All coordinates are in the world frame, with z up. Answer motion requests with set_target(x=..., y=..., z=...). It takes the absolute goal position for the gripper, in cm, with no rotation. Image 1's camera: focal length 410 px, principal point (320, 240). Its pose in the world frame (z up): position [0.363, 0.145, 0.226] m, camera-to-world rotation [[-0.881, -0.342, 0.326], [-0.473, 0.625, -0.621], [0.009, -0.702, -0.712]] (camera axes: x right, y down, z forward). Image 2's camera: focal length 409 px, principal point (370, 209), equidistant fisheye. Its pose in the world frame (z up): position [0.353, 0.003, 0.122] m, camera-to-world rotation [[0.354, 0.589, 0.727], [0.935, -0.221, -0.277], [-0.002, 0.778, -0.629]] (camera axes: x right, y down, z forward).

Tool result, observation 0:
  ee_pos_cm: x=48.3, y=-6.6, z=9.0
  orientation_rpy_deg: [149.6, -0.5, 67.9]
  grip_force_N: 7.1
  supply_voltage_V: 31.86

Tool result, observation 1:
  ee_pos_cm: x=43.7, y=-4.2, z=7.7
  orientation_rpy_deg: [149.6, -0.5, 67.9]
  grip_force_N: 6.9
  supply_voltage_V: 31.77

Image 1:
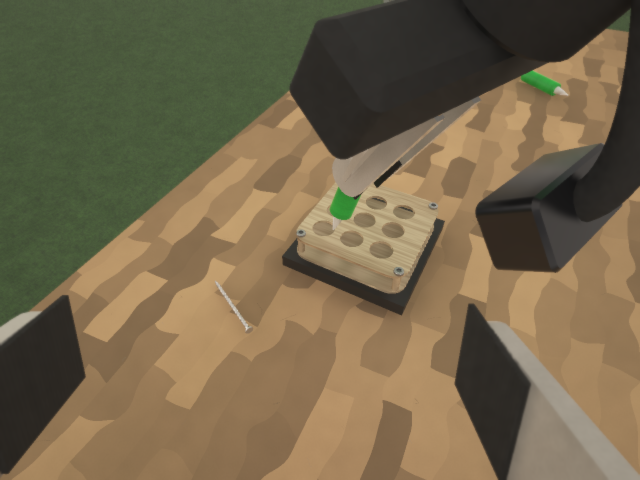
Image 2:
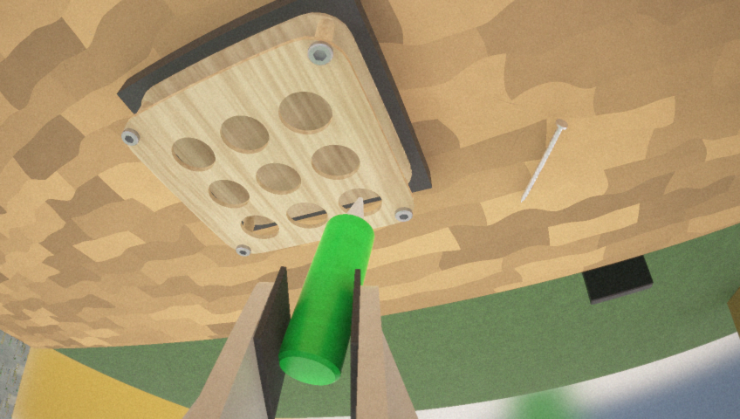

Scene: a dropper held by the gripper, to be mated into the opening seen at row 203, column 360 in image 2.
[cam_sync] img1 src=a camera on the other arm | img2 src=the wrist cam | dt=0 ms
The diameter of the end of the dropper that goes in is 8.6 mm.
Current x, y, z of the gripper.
x=43.7, y=-4.2, z=7.7
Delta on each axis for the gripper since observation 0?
x=-4.6, y=2.4, z=-1.3
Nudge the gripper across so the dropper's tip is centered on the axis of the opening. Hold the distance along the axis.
set_target(x=44.6, y=-4.6, z=7.7)
